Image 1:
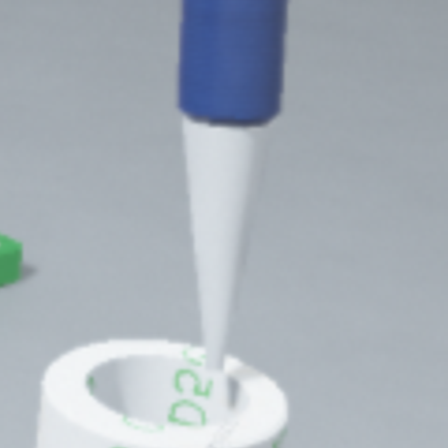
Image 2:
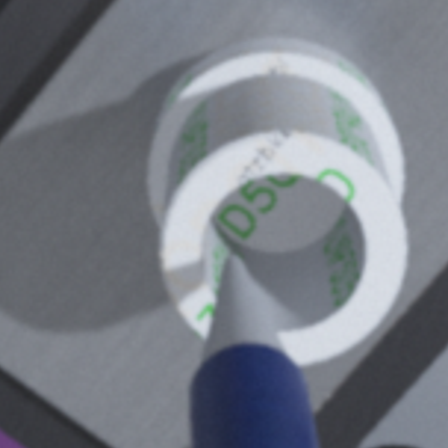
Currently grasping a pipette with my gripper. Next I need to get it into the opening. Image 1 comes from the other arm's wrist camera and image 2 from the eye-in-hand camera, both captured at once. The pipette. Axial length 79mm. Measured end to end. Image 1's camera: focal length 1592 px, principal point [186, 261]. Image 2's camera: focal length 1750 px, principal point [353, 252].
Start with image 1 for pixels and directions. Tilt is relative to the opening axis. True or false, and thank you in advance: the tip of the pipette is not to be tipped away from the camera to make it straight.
False
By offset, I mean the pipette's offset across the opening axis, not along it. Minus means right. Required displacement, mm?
4.0 mm
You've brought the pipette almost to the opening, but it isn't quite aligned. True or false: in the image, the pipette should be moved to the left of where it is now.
True
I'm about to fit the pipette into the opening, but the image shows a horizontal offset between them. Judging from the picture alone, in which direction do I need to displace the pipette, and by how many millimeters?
Left, 4.0 mm.
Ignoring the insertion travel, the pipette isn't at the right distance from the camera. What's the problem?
It's too far from the camera.
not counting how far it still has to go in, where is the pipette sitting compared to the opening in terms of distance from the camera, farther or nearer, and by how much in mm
farther, 2.2 mm
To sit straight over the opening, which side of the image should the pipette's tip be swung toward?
Left
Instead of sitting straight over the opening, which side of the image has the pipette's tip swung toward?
Right
